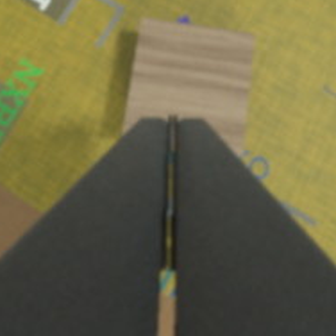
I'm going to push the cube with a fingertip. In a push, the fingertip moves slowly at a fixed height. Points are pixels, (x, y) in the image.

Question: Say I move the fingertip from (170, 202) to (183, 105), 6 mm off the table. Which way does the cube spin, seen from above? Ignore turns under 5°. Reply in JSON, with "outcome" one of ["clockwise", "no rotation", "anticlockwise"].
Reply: {"outcome": "no rotation"}
